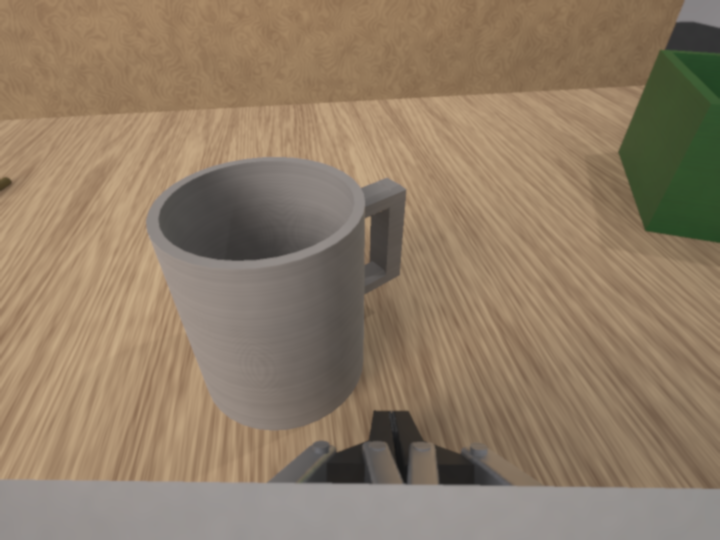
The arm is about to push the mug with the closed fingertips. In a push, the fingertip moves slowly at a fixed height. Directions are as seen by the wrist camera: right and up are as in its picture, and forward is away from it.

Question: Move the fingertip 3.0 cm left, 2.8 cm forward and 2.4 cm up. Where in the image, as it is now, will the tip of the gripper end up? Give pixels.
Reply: (313, 354)

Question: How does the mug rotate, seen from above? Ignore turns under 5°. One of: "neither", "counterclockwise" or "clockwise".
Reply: neither
